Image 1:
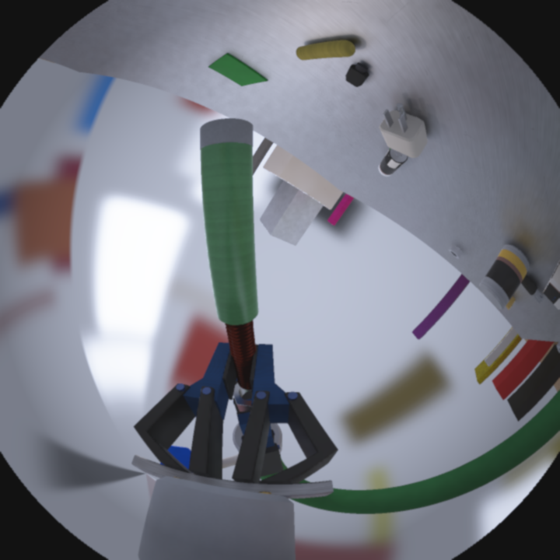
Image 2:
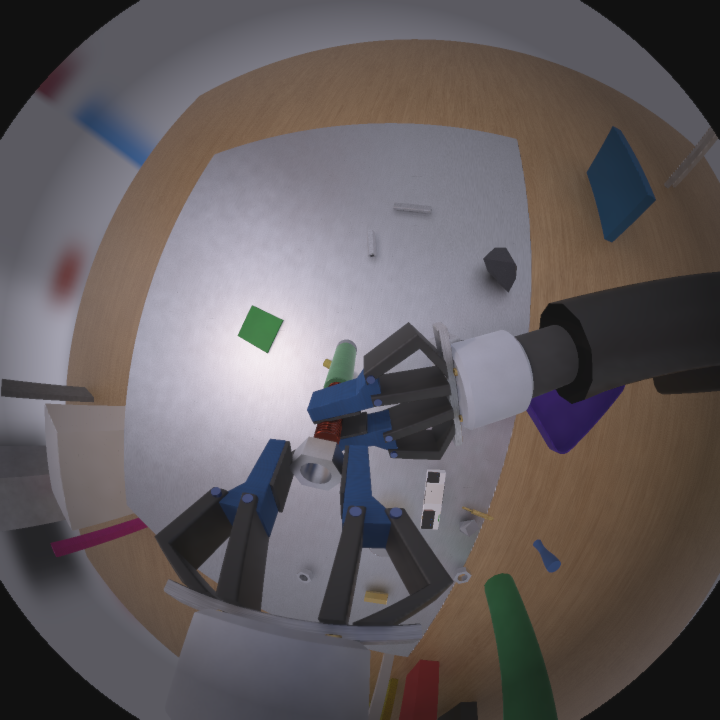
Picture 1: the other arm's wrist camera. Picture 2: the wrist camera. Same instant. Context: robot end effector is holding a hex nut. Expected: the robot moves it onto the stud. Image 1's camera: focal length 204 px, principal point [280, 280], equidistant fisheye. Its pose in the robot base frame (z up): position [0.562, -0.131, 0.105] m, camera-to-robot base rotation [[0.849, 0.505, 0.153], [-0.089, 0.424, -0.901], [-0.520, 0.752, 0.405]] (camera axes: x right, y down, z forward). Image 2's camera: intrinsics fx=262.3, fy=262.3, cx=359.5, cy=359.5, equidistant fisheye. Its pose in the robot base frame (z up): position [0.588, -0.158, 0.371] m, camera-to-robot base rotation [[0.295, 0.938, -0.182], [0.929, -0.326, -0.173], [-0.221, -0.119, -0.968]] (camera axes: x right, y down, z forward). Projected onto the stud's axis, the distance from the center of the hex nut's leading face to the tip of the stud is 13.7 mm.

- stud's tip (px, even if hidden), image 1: [248, 381]
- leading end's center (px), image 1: [249, 391]
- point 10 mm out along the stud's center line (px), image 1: [250, 389]
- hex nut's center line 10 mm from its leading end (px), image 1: [251, 397]
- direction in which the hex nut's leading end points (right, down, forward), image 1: [-0.01, -0.87, -0.50]
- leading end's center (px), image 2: [321, 455]
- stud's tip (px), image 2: [326, 440]
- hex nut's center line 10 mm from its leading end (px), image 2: [317, 468]
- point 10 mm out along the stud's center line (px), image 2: [323, 452]
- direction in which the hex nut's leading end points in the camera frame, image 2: [0.11, -0.42, 0.90]
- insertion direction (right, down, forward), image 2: [0.03, -0.39, 0.92]
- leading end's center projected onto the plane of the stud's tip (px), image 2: [324, 439]
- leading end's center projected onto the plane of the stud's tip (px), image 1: [247, 381]

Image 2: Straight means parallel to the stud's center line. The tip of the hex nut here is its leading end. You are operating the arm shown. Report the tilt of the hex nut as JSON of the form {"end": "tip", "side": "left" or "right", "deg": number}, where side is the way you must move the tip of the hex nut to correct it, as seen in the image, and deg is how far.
{"end": "tip", "side": "left", "deg": 4}

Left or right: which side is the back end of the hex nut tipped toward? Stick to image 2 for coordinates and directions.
Left

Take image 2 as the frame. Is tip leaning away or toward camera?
toward

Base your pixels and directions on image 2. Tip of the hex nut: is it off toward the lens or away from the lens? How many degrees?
Toward the lens, 3°
